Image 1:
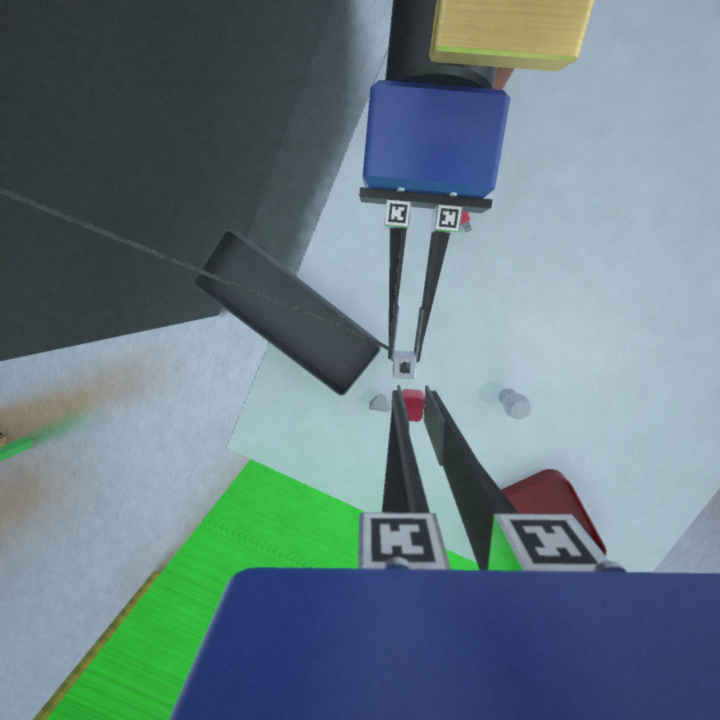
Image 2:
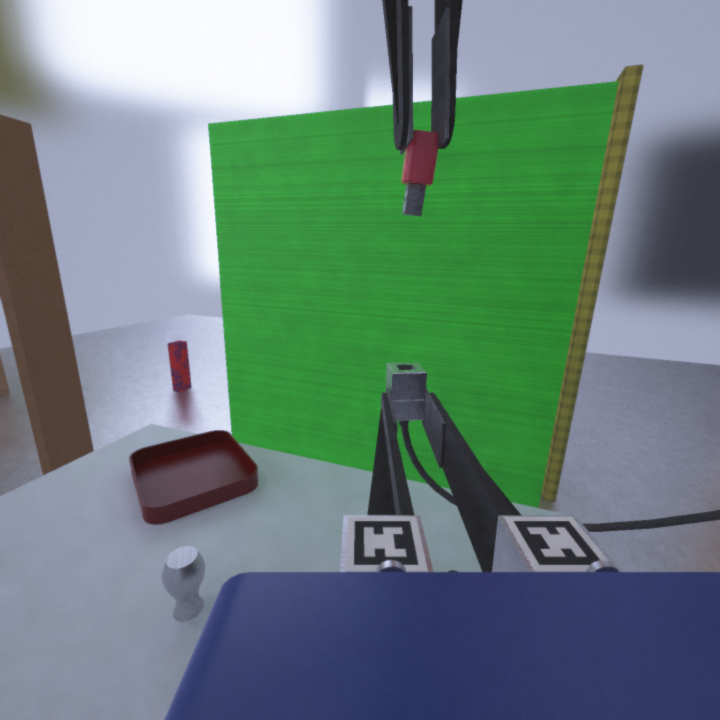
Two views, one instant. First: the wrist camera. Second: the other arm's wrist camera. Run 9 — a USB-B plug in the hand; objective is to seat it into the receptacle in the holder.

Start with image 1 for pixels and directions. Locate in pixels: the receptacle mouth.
(404, 367)
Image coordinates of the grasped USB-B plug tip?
(412, 396)
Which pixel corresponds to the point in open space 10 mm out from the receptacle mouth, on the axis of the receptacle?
(405, 371)
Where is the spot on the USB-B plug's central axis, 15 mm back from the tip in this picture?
(411, 402)
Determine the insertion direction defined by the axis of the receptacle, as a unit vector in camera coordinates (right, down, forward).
[0.06, -0.21, 0.98]
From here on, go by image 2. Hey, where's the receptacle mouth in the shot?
(405, 367)
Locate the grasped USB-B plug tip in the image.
(411, 215)
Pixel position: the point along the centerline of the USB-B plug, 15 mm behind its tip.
(417, 176)
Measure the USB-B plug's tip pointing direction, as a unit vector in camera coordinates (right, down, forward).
[-0.11, 0.92, 0.37]
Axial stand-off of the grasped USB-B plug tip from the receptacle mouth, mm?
67.1 mm
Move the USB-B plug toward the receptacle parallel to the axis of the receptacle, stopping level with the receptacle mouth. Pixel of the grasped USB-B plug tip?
(405, 367)
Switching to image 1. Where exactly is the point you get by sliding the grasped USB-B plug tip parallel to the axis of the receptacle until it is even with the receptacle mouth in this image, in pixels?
(404, 368)
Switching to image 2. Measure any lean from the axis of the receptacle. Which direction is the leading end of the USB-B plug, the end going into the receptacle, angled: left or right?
left
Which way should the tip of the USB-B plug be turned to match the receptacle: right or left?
Right
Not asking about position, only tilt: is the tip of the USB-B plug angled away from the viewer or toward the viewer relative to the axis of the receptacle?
away
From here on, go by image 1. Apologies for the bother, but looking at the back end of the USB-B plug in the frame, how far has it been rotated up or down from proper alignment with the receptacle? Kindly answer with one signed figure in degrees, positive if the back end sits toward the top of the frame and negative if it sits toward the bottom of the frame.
+6°
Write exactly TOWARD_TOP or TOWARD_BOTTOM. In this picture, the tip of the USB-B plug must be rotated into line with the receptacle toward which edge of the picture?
TOWARD_TOP
